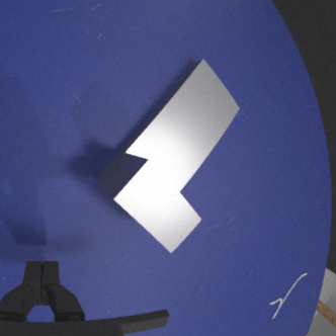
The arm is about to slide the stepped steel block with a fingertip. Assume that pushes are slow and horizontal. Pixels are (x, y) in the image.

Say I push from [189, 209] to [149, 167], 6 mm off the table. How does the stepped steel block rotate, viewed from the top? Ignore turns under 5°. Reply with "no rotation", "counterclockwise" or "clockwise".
clockwise
